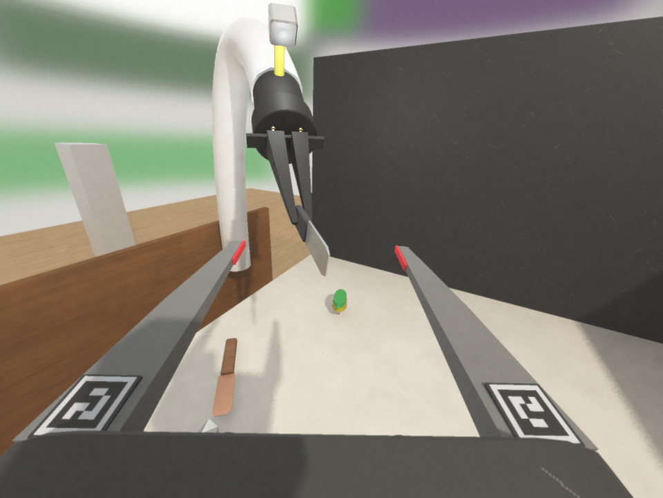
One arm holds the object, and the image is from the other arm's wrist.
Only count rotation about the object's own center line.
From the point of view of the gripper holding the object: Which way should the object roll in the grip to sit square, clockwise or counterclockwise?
Clockwise

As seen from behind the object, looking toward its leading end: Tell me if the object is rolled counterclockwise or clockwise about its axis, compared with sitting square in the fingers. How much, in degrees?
Counterclockwise, 6°
